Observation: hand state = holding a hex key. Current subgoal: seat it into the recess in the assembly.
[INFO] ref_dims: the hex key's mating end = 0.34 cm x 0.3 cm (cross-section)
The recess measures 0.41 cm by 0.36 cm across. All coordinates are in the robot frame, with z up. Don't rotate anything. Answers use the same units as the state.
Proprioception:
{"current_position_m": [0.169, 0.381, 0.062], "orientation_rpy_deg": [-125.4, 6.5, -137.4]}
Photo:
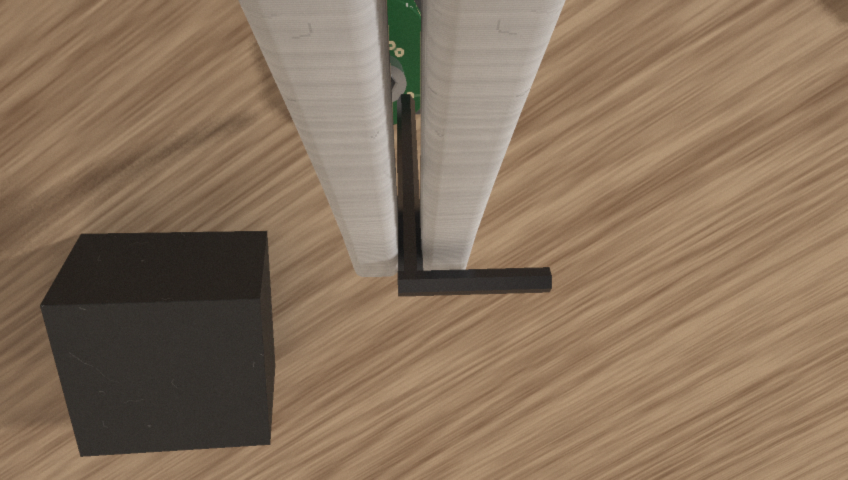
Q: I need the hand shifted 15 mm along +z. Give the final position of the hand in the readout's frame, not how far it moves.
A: [0.169, 0.381, 0.077]
